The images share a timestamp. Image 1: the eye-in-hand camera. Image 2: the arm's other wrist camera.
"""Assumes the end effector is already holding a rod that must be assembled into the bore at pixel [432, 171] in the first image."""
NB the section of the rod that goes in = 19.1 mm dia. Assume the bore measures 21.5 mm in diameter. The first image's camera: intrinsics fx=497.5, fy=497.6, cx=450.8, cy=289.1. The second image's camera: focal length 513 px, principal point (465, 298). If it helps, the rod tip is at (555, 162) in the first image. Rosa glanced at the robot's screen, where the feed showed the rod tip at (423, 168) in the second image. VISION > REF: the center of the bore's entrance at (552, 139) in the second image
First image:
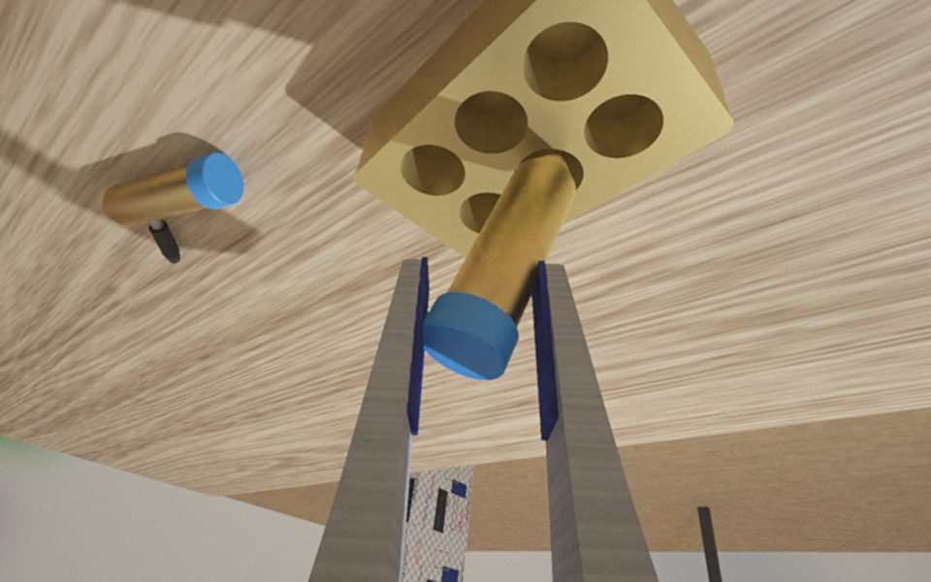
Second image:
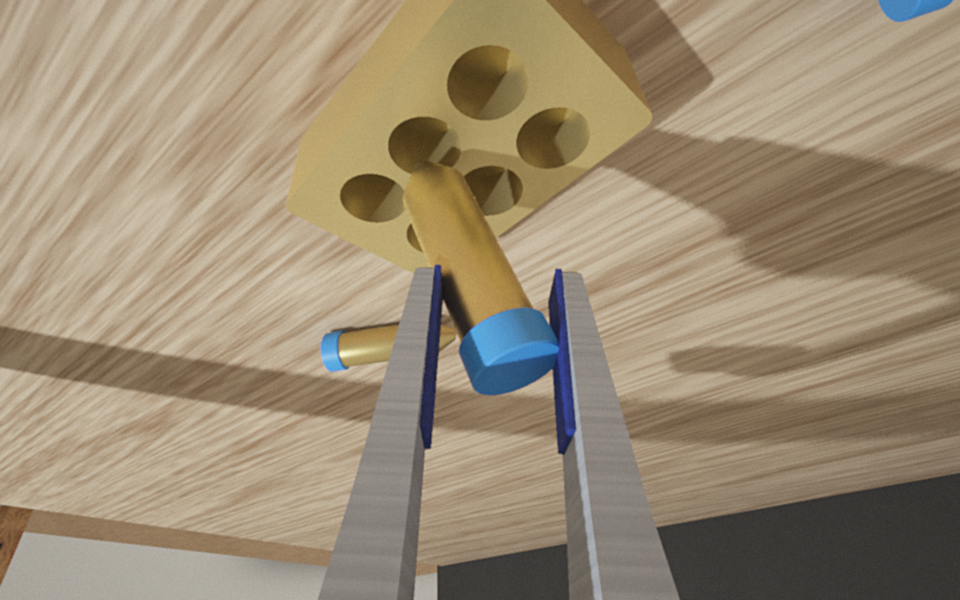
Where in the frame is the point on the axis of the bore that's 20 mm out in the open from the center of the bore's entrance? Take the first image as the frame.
(423, 216)
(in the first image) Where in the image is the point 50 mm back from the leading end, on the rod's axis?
(495, 282)
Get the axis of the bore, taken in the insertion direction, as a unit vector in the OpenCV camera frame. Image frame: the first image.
[0.12, -0.81, 0.58]
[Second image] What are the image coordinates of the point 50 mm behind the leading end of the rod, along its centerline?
(482, 295)
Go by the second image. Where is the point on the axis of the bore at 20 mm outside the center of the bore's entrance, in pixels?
(563, 187)
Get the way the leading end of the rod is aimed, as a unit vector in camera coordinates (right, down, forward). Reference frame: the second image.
[-0.34, -0.77, 0.55]
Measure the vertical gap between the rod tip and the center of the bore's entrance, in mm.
1 mm
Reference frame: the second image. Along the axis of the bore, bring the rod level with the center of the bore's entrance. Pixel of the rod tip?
(423, 166)
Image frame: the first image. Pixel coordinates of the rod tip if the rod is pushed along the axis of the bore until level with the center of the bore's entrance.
(555, 159)
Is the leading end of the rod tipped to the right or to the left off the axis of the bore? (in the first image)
right
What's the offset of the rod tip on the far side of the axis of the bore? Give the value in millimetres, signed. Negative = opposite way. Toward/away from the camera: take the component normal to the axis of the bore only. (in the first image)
-9
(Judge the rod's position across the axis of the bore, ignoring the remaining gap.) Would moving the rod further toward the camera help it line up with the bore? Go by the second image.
Yes
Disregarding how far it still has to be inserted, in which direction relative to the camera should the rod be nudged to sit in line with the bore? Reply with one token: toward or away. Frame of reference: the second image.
toward
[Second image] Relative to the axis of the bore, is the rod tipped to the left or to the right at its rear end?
right
